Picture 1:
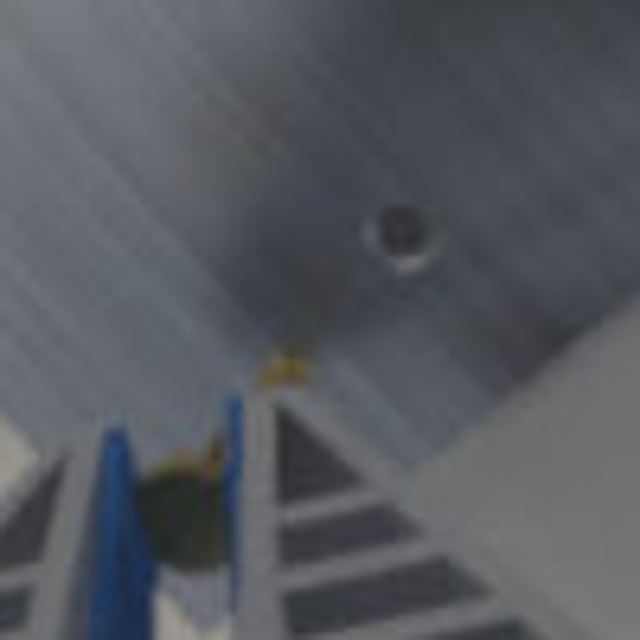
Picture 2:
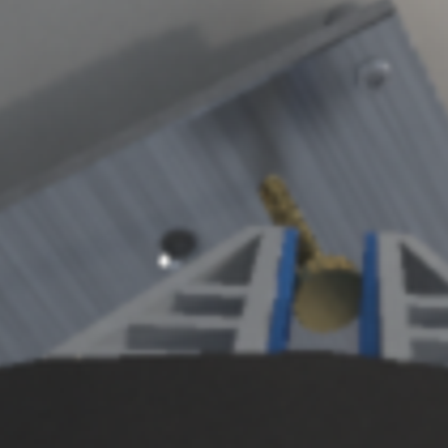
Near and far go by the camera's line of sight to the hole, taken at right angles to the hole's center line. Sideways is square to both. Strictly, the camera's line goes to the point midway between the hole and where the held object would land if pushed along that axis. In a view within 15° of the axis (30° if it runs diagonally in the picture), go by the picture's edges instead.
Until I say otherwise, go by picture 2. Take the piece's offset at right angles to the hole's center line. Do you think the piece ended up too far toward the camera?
Yes

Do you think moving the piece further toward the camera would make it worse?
Yes

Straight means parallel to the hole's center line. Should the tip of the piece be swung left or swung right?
It should be swung right.

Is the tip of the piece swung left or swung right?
It's swung left.

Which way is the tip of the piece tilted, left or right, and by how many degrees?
Left, 6.6 degrees

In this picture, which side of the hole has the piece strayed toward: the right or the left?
It has strayed toward the right.

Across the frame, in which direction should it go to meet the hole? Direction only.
left

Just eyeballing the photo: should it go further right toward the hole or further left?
It should go further left.
